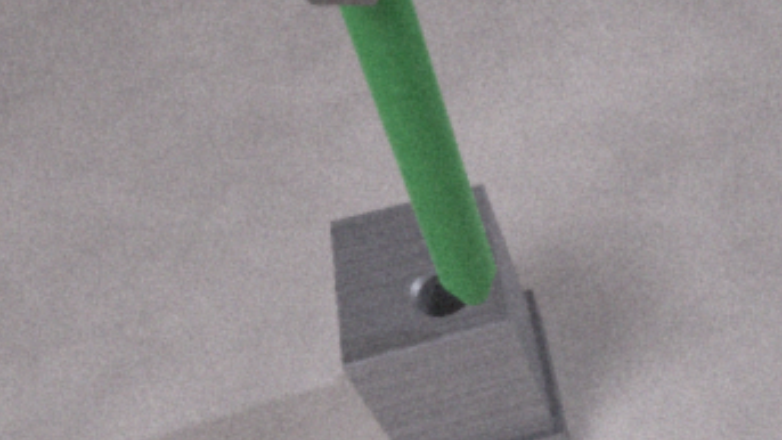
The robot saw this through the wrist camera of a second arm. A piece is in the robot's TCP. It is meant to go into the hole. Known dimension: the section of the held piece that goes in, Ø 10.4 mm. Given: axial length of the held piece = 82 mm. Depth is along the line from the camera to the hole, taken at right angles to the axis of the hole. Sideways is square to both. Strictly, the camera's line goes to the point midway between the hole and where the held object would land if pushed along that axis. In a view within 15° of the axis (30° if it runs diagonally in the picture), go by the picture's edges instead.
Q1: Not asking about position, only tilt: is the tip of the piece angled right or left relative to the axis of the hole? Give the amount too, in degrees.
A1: Left, 4 degrees
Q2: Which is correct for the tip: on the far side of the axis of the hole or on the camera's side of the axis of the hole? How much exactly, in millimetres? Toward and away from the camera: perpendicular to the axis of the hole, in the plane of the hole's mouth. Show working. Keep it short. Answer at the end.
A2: Tip at (475, 296), hole at (443, 290)
Gap along the axis ≈ 8.6 mm
Pushed straight in, it lands at (487, 322)
Its miss has a component of 46.7 px towards the camera
Scale that way ≈ 3.83 px/mm
Offset = 46.7 / 3.83 = 12.2 mm
Answer: Camera's side, 12.2 mm
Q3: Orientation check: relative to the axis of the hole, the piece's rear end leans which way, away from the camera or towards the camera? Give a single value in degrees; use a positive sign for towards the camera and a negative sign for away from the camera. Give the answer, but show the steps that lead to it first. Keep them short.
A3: If it were straight, the piece would be seen about 41° from end-on
It's seen about 47° from end-on
Its rear end leans 47 - 41 = 6° away from the camera, so its tip points towards the camera
Answer: -6
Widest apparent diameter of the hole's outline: 58 px
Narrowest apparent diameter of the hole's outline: 42 px
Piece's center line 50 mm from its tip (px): (400, 75)
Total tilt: 7 degrees
